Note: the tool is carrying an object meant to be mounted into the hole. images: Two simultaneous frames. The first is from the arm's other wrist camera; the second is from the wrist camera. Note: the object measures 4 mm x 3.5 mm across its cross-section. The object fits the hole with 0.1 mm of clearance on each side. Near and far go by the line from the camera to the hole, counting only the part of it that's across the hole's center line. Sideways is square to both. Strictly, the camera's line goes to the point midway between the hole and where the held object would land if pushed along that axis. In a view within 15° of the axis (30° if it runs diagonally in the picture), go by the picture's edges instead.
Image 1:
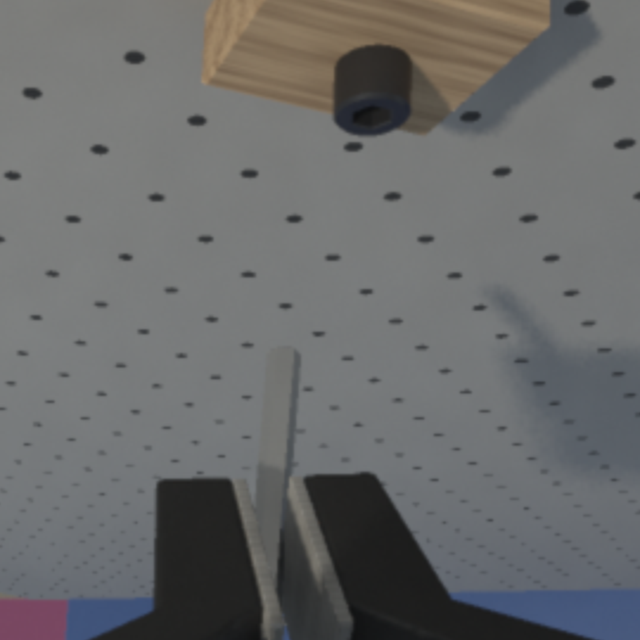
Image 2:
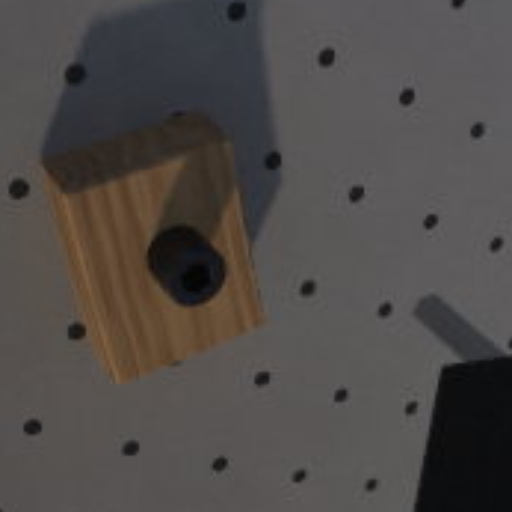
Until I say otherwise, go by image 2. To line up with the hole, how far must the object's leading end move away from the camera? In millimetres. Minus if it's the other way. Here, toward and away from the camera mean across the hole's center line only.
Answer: -9
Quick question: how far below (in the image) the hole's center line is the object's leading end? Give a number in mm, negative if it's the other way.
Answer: -16
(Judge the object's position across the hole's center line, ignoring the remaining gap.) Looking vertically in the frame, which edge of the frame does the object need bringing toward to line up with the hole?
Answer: The bottom edge
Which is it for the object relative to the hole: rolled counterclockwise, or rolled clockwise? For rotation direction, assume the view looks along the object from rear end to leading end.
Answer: counterclockwise
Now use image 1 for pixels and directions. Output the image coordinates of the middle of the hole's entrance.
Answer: (371, 117)
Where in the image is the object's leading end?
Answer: (284, 352)
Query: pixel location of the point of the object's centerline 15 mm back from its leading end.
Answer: (274, 472)
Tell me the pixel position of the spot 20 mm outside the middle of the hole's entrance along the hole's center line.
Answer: (367, 295)
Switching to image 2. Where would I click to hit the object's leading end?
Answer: (425, 307)
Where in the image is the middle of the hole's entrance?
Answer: (197, 278)
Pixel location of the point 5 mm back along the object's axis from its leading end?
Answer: (452, 331)
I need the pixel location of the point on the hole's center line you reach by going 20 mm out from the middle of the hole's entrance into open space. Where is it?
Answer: (282, 369)
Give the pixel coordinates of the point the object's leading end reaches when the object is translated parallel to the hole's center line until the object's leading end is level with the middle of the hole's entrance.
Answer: (328, 229)
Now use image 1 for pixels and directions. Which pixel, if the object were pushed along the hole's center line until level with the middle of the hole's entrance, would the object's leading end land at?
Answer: (290, 194)
